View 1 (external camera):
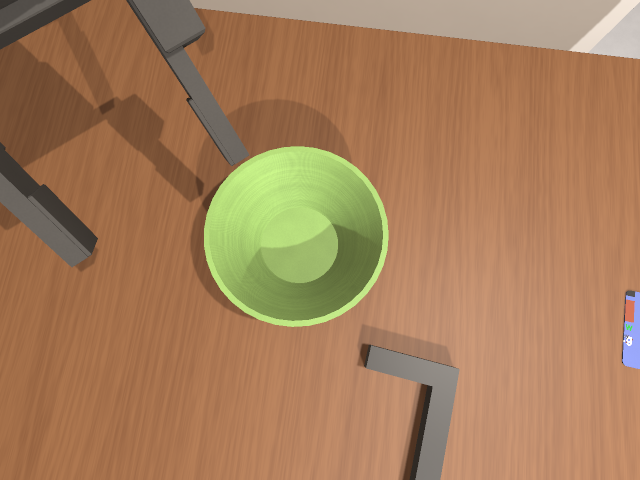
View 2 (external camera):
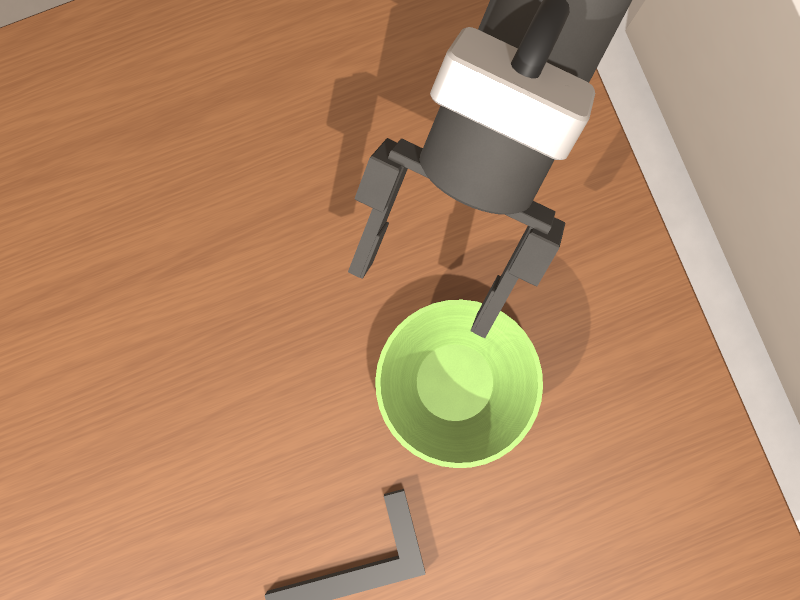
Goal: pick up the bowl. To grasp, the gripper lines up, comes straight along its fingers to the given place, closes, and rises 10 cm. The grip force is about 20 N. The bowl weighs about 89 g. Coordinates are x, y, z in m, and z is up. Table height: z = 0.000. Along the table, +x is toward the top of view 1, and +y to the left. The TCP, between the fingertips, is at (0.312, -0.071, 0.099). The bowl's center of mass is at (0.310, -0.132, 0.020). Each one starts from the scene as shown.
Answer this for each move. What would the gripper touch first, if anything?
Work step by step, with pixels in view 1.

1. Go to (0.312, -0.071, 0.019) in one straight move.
Path of the gripper's tip: (163, 203) to (210, 237)
Height above the table: 0.099 m to 0.019 m
After 0.055 m, a finger hits the bowl at (235, 177).
Answer: The bowl

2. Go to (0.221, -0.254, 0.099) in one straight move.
Path of the gripper's tip: (163, 203) to (563, 401)
Height above the table: 0.099 m to 0.099 m
Nothing is in the way.
Answer: Nothing

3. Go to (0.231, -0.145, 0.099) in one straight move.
Path of the gripper's tip: (163, 203) to (315, 377)
Height above the table: 0.099 m to 0.099 m
Nothing is in the way.
Answer: Nothing

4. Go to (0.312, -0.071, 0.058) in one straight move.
Path of the gripper's tip: (163, 203) to (191, 224)
Height above the table: 0.099 m to 0.058 m
Nothing is in the way.
Answer: Nothing
